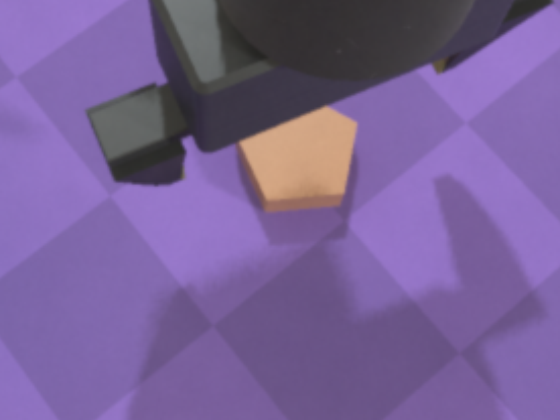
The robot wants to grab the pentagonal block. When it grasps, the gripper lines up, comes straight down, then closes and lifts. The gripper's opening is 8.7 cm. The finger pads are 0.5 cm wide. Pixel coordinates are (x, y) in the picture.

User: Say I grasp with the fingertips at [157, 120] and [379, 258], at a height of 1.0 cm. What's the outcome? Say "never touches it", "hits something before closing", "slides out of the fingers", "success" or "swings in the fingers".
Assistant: slides out of the fingers
